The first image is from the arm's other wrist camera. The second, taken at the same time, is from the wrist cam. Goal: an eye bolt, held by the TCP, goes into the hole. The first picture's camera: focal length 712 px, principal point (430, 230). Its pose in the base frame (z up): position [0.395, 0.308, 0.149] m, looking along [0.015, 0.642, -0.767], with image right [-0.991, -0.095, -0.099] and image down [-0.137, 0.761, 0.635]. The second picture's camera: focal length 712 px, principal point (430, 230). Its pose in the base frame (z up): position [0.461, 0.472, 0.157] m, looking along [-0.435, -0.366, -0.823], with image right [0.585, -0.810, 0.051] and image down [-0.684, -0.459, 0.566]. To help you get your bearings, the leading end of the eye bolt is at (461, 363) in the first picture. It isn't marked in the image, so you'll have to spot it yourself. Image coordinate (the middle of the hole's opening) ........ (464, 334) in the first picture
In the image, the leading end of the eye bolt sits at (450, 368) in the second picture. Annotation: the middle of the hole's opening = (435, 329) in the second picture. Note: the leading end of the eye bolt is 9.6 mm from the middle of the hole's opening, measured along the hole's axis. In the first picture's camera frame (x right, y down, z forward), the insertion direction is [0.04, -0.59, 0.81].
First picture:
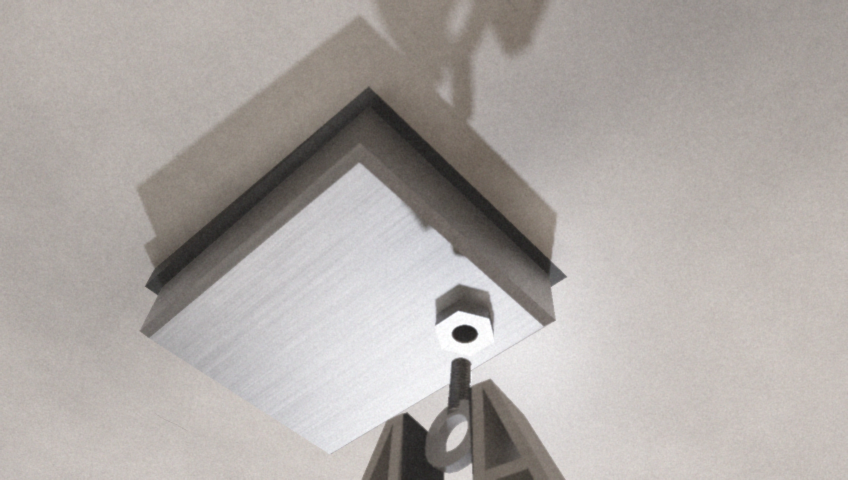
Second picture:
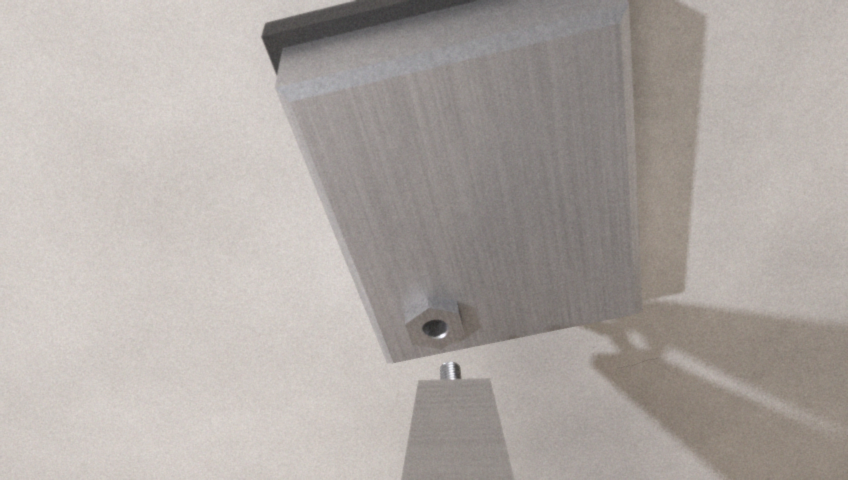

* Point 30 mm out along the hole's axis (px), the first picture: (465, 465)
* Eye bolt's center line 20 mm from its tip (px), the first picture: (455, 461)
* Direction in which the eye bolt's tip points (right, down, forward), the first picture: [0.08, -0.65, 0.76]
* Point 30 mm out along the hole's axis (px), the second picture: (449, 466)
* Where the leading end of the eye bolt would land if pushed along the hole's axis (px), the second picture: (445, 330)
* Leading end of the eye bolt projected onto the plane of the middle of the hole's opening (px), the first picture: (461, 326)
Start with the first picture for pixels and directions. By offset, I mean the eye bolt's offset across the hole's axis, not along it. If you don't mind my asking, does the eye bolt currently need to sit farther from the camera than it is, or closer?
farther
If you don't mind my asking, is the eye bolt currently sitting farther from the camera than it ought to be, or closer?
closer
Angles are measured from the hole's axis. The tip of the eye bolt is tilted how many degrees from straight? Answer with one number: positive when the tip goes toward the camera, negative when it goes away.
+4°
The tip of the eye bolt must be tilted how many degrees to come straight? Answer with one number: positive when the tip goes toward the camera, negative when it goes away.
-4°
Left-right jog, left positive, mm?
-0.6 mm
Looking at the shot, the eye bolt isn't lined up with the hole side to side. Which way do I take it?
Right
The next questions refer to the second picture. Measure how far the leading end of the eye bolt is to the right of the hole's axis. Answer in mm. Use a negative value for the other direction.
2.0
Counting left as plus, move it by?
2.0 mm
